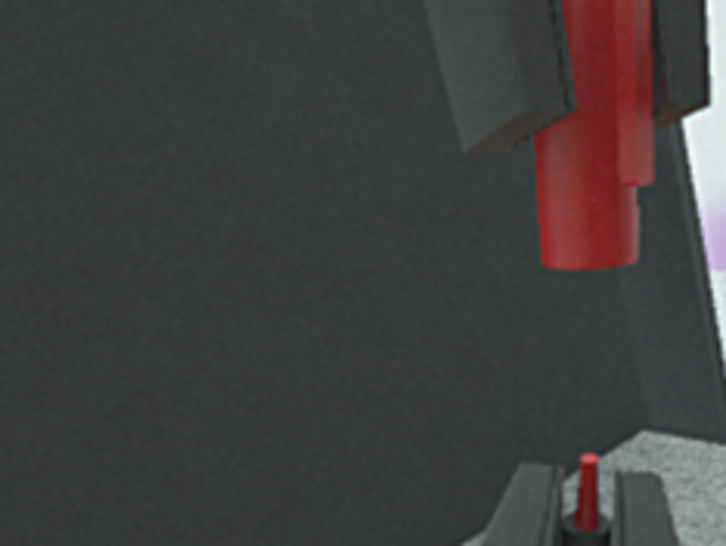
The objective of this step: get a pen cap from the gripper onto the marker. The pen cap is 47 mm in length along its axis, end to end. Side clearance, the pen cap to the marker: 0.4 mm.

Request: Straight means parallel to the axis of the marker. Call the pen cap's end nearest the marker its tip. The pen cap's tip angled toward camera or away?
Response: toward
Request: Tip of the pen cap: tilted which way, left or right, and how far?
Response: 5° to the right
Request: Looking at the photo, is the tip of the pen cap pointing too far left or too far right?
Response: It's pointing too far right.
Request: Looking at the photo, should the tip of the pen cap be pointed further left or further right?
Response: It should be pointed further left.
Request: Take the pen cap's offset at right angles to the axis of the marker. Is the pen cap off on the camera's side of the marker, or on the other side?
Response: the other side
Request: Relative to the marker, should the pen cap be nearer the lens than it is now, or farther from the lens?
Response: Nearer
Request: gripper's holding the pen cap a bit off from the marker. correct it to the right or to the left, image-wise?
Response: to the right
